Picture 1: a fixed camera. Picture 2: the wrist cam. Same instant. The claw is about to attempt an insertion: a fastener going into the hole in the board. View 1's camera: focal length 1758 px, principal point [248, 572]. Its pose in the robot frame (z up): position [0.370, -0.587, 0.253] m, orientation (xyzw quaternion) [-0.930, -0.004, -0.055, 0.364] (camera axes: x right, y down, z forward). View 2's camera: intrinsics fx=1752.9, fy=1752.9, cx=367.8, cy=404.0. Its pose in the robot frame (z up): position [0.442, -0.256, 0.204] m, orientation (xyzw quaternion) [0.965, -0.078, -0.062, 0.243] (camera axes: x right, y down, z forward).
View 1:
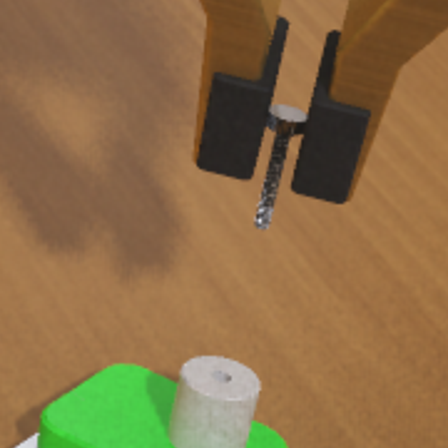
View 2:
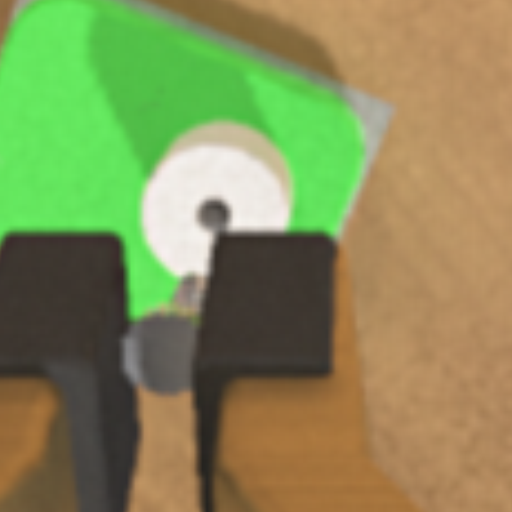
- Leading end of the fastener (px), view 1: [261, 226]
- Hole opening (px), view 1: [221, 376]
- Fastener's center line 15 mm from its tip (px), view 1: [279, 152]
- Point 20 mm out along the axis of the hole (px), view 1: [242, 287]
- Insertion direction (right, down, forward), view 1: [-0.21, 0.78, 0.58]
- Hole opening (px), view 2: [213, 215]
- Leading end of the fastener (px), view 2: [193, 286]
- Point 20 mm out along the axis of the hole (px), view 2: [196, 255]
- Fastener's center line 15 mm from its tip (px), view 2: [176, 329]
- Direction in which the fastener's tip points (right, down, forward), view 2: [0.00, -0.31, 0.95]
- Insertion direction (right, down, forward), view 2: [0.00, -0.30, 0.95]
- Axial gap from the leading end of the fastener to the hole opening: 33.1 mm
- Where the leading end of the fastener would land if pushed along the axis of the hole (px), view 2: [222, 215]
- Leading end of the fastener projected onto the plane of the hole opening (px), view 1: [225, 377]
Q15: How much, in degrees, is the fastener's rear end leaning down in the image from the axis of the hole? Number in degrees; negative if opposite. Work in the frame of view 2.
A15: 0
